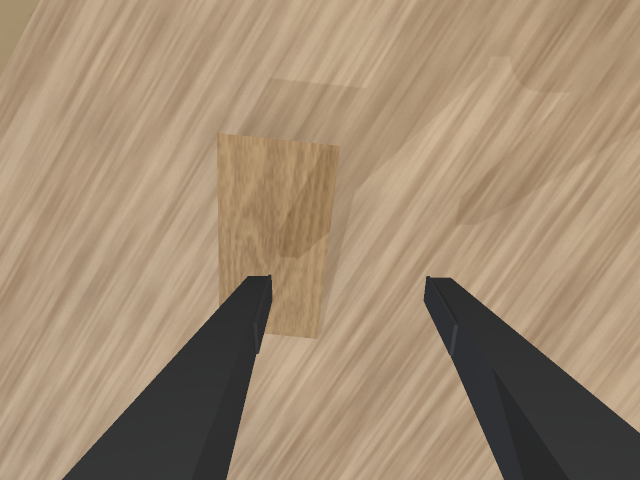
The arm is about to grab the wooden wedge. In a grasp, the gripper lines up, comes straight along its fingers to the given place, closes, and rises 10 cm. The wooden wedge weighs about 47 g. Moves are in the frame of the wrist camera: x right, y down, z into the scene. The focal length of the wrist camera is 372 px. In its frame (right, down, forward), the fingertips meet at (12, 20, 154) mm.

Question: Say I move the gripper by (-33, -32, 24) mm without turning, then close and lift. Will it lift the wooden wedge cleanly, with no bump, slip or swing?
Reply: Yes.

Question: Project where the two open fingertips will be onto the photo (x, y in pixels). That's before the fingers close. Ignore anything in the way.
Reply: (210, 214) and (342, 214)

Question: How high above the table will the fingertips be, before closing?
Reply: 7 mm

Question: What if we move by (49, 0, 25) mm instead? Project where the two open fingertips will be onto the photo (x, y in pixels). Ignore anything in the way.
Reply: (380, 280) and (511, 281)

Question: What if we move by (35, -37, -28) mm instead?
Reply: (365, 189) and (552, 190)

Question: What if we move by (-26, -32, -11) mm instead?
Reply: (200, 207) and (363, 208)

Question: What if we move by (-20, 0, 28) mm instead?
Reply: (239, 280) and (368, 281)
